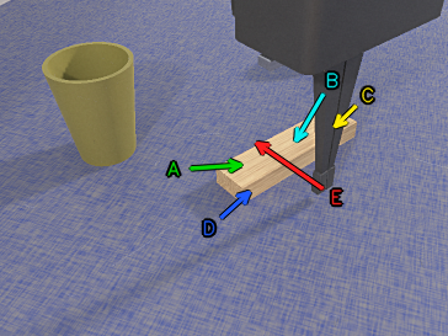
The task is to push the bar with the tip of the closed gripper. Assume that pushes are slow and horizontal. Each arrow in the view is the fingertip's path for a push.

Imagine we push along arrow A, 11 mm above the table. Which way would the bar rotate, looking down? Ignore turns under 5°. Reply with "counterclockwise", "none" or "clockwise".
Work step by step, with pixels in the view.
The push goes from (191, 168) to (240, 165).
In the view, it goes mostly right.
The center of mass is at (290, 150).
The push's line passes below the center of mass.
Pushing right, below the center of mass, turns it counterclockwise.
Answer: counterclockwise
